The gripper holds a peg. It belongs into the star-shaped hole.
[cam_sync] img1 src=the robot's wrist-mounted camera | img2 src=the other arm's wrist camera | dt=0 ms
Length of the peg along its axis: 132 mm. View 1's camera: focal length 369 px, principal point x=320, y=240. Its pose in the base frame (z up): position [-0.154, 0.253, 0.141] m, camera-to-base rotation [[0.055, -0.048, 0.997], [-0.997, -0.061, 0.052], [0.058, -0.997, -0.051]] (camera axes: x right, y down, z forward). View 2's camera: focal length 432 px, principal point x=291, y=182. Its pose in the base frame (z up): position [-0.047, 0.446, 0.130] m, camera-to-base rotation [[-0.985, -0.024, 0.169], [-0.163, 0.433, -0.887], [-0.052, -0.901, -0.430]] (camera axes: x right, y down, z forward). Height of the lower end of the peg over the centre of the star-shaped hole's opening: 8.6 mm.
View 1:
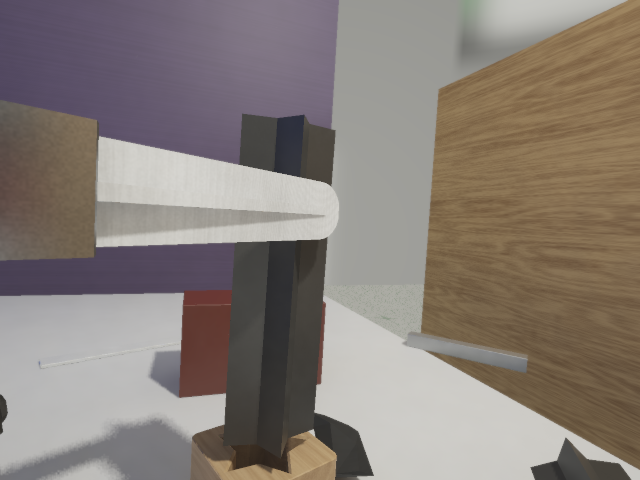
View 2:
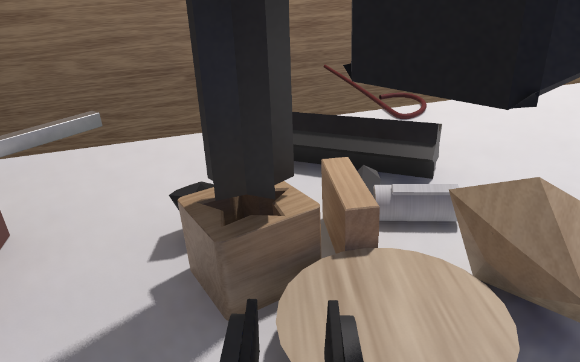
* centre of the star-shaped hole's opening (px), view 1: x=262, y=445
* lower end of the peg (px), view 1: x=266, y=428
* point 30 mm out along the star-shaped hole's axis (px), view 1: x=266, y=379
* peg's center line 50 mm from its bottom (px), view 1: x=273, y=317
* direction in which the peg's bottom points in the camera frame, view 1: [-0.07, 0.99, 0.07]
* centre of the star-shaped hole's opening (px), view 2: x=246, y=201
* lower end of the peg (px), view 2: x=249, y=182
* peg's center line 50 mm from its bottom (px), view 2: x=240, y=68
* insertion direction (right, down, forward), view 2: [0.05, 0.90, 0.43]
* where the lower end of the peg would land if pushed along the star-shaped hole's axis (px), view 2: x=251, y=200
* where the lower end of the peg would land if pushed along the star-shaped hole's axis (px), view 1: x=265, y=447
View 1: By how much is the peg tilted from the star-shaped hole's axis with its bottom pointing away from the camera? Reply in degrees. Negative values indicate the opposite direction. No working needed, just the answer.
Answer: +1
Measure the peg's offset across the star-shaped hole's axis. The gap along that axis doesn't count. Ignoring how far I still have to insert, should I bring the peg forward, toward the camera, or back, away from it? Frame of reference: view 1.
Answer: I should bring it back.
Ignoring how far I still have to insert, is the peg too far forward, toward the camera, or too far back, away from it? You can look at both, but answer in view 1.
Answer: It's too far forward.
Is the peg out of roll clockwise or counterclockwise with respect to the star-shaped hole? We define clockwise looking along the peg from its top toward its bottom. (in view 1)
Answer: clockwise
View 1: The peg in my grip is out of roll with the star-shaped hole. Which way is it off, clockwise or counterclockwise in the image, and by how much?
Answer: Clockwise, by 15°.
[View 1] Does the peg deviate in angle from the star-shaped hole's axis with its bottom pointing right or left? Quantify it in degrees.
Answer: left, 1°
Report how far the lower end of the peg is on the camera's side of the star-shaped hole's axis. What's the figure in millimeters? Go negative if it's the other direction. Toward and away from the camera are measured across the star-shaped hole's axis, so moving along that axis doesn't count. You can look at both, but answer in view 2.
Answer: -1
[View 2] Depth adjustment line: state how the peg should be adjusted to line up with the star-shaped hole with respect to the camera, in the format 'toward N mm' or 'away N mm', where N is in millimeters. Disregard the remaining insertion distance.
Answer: toward 1 mm
